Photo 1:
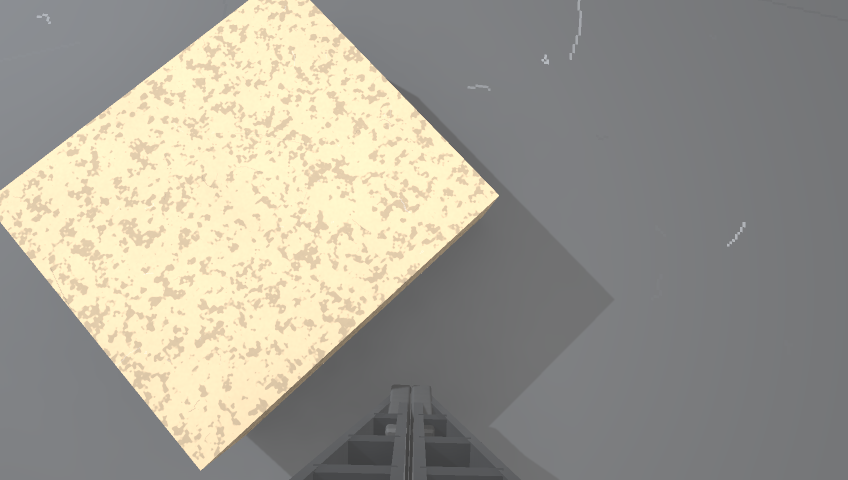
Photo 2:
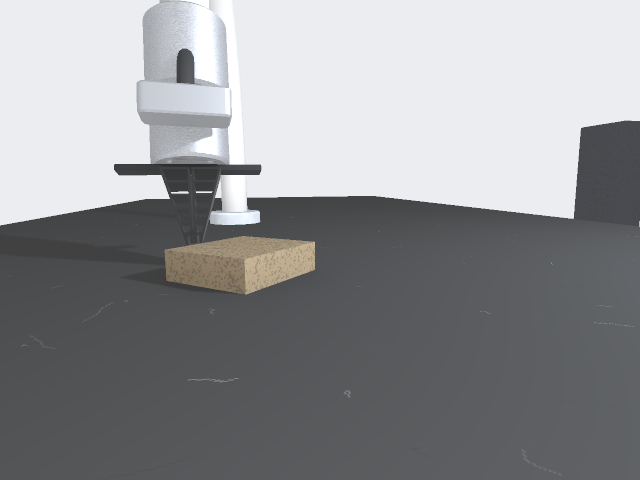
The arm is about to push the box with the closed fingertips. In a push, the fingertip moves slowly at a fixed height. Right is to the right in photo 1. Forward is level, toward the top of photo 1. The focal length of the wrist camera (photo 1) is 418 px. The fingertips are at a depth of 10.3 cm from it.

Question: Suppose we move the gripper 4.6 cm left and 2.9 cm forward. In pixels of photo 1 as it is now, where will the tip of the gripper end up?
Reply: (229, 302)

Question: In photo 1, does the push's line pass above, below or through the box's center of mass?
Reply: Below it

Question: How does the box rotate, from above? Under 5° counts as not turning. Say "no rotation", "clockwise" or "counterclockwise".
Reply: clockwise

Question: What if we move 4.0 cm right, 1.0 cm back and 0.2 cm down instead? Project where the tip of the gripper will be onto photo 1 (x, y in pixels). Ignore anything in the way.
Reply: (569, 459)
